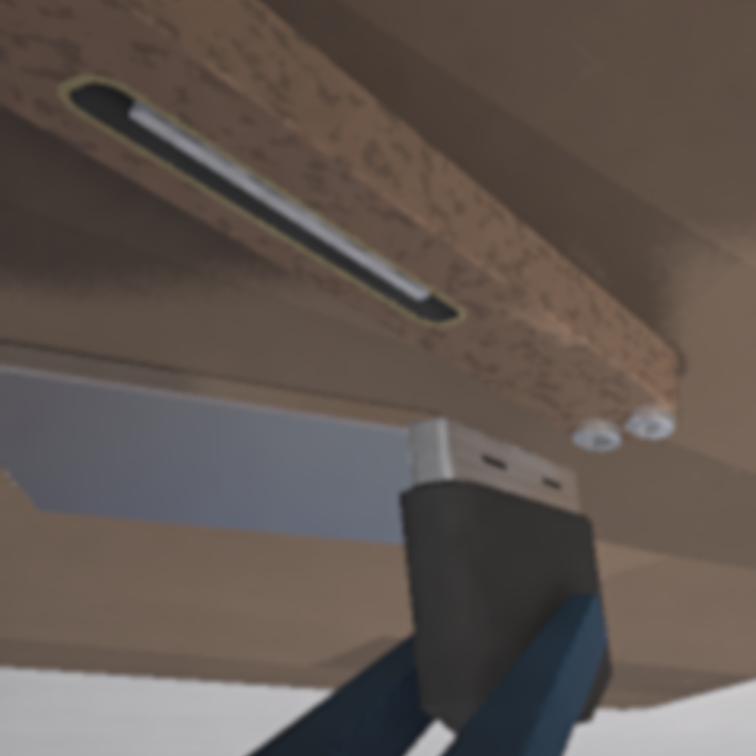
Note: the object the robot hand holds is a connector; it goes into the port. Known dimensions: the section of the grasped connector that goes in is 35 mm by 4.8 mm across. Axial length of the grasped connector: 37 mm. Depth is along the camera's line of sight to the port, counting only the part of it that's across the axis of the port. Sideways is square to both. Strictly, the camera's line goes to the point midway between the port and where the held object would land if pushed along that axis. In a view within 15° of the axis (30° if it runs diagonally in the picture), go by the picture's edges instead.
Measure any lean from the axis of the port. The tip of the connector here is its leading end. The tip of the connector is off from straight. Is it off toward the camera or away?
toward

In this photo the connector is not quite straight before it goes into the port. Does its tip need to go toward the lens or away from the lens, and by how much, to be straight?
Away from the lens, 9°

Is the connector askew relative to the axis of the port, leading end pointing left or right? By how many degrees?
13° left

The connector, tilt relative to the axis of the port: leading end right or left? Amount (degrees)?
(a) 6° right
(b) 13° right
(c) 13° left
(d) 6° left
c

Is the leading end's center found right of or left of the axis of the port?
Right

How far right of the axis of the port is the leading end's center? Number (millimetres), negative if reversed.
+22.5

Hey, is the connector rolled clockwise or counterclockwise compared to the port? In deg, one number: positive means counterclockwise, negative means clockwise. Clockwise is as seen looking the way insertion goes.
-17

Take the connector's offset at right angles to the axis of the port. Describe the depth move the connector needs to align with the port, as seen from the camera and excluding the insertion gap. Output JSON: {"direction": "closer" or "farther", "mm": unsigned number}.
{"direction": "closer", "mm": 22.6}

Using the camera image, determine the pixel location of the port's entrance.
(299, 225)

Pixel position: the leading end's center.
(503, 451)

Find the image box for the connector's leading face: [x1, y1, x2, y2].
[399, 415, 577, 477]

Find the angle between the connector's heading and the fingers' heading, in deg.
57

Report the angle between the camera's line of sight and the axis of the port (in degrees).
55

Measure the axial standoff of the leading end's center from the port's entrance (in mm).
10.5

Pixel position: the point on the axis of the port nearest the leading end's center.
(277, 312)

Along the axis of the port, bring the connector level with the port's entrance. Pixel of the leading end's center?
(512, 383)

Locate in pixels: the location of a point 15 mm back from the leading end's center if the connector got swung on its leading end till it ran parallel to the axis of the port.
(489, 559)
